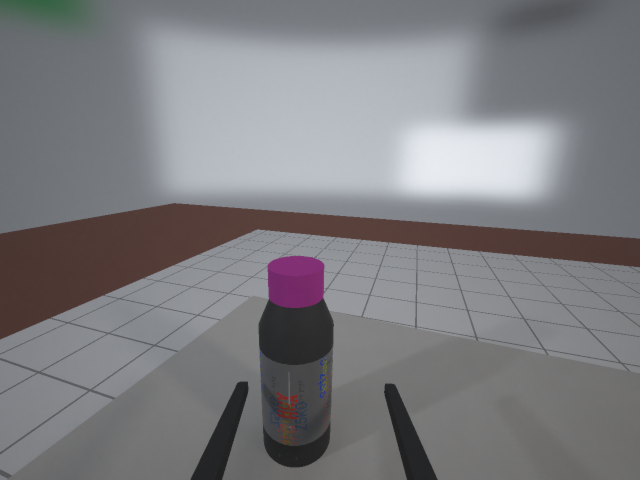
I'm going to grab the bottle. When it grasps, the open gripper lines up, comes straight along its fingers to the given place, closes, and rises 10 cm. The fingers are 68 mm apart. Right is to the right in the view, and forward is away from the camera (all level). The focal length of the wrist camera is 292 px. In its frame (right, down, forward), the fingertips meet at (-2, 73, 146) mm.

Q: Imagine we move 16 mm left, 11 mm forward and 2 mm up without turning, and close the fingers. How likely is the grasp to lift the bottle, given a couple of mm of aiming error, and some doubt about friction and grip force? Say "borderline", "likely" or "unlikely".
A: likely
